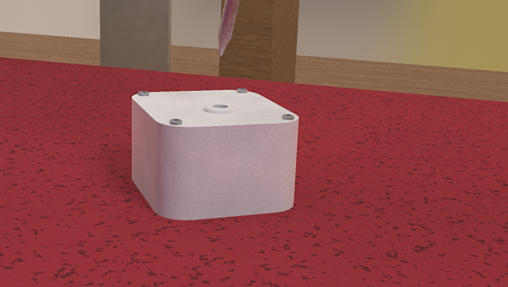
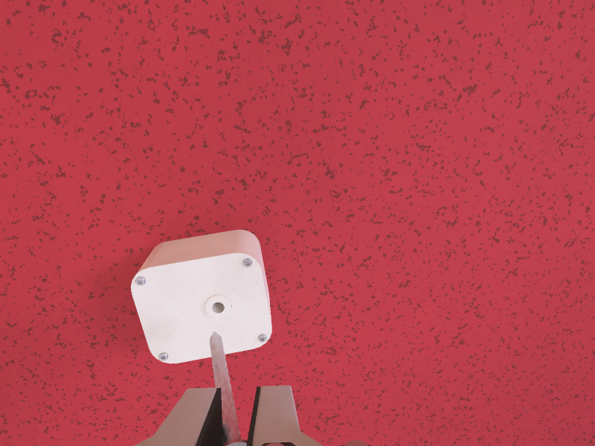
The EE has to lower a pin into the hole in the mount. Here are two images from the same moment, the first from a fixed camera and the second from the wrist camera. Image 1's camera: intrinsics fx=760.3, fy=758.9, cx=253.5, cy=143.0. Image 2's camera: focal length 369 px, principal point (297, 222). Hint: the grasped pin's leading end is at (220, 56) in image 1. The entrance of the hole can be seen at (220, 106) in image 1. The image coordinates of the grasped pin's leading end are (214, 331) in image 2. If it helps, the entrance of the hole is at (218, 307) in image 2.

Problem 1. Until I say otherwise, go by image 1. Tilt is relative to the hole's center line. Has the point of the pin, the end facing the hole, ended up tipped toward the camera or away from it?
Away from it
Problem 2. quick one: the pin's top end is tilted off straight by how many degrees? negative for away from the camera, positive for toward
+8°
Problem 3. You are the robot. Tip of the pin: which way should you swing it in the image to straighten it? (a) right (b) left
a
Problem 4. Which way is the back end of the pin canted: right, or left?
It's canted right.
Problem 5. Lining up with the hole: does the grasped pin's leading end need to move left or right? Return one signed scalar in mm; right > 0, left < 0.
0.6
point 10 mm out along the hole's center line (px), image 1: (221, 78)
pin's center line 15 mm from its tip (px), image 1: (229, 15)
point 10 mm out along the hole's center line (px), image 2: (216, 319)
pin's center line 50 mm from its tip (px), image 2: (226, 408)
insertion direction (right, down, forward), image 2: [-0.11, -0.30, 0.95]
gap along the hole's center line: 18.2 mm
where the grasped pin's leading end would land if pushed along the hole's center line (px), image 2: (218, 308)
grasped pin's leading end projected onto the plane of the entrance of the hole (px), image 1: (218, 106)
